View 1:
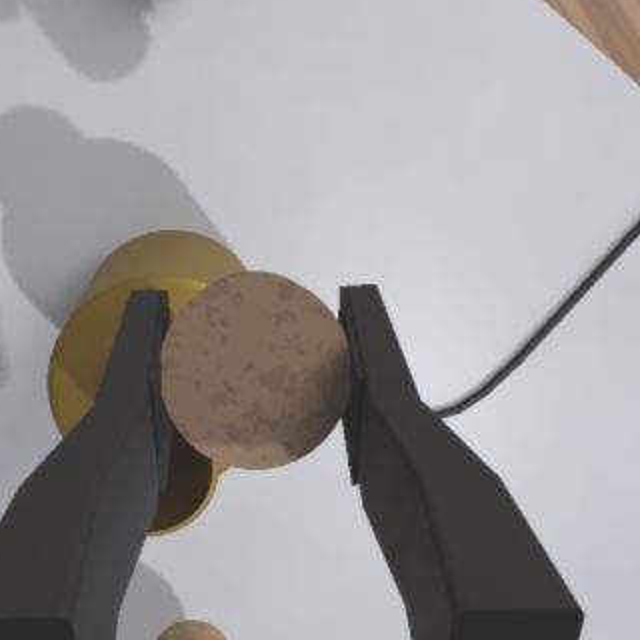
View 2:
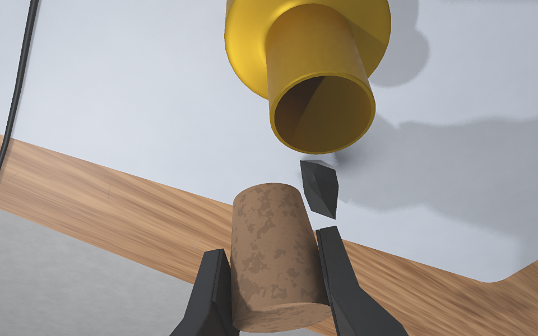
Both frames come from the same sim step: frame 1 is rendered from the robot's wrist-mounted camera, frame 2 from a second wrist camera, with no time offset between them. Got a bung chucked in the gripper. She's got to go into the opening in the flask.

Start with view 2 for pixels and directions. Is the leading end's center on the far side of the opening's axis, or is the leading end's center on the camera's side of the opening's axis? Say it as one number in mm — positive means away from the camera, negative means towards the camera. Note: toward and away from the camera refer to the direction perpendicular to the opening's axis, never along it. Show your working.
View 2: leading end at (267, 201), opening at (322, 116)
View 1: leading end at (254, 333), opening at (146, 470)
Let g be the gap along the axis, d the offset away from view 2's camera, and s the offset to the right in view 2
s ≈ -21.0 mm
In view 2 it looks 25.4 mm out along the axis: 0.64 g + 0.76 d + 0.09 s = 25.4
In view 1 it looks -29.8 mm out along the axis: 0.48 g - 0.87 d + 0.08 s = -29.8
Solving: g = 2.6 mm, d = 33.7 mm
Answer: +33.7
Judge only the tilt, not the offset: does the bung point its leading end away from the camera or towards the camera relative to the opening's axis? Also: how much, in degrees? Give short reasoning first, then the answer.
If it were straight, the bung would be seen about 50° from end-on
It's seen about 61° from end-on
Its tail end leans 61 - 50 = 11° away from the camera, so its leading end points towards the camera
Answer: towards, 11°
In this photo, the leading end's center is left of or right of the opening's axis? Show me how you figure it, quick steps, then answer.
Leading end at (267, 201), opening at (322, 116)
Gap along the axis ≈ 2.6 mm
Pushed straight in, it lands at (267, 195)
Its miss has a component of 63.2 px left
Scale that way ≈ 3.01 px/mm
Offset = 63.2 / 3.01 = 21.0 mm
Answer: left
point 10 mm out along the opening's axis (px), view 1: (141, 494)
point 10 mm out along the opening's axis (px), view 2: (326, 138)
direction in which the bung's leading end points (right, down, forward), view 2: [-0.12, -0.82, 0.56]
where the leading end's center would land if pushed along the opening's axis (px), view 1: (254, 329)
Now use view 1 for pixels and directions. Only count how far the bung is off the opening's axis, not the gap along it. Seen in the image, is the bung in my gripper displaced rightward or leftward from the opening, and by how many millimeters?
Rightward, 22.1 mm
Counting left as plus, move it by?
22.1 mm
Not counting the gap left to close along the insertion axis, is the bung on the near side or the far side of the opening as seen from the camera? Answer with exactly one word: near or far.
near
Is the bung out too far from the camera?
No
